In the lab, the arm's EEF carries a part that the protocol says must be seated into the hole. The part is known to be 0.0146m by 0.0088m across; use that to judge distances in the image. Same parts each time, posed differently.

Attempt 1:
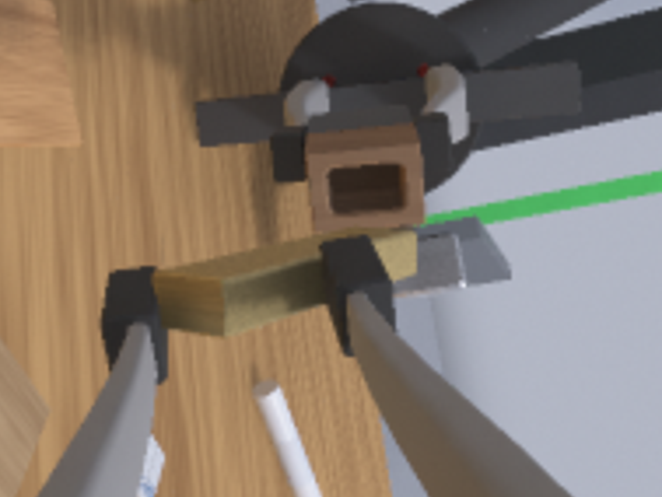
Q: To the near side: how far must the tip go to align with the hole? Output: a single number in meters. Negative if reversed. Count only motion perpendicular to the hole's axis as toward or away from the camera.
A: 0.0049
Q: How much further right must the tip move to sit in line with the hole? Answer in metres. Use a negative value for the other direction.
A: -0.0020
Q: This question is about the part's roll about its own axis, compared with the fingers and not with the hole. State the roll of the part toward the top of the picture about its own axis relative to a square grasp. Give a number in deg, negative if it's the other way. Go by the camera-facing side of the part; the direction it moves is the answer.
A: -8
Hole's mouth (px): [365, 189]

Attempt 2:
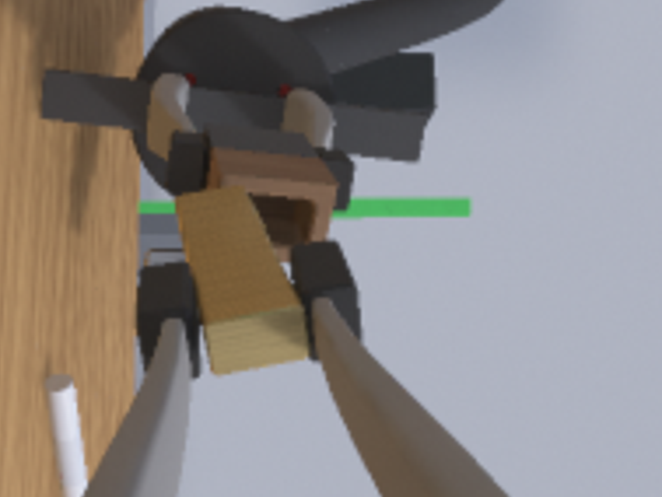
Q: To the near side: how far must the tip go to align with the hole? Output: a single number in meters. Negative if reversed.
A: -0.0081
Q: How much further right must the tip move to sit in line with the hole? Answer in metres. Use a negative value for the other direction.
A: 0.0113
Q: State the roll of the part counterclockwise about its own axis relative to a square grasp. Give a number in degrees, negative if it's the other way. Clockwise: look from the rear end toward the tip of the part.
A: 0
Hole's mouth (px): [272, 220]
